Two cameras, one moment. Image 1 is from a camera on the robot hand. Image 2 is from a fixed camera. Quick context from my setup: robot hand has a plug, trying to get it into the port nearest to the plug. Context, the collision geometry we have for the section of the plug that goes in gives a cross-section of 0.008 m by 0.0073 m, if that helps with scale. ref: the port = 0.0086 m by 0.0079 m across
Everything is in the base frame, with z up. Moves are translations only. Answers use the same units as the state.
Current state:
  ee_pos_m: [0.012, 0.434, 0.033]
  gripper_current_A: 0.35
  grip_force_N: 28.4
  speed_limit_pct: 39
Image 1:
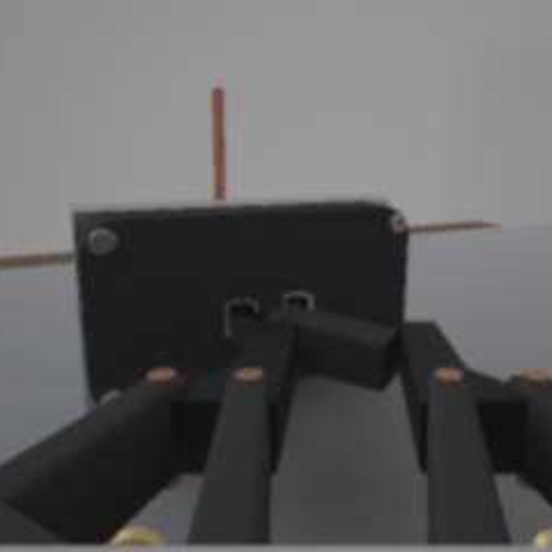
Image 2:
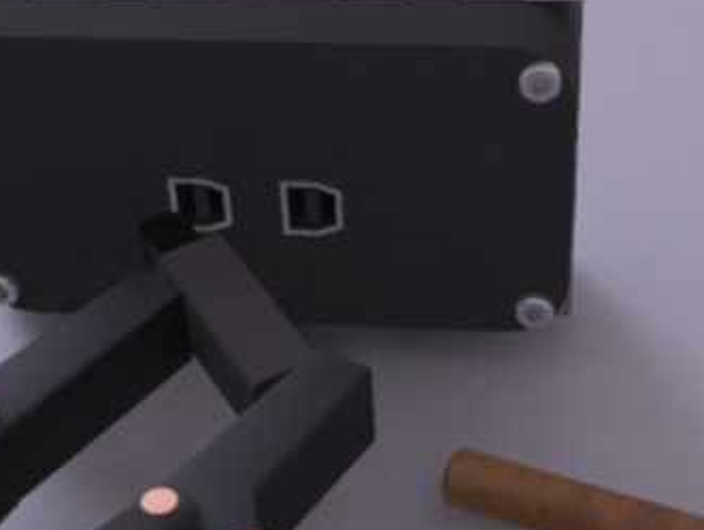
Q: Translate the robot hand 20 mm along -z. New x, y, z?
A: [0.012, 0.434, 0.013]
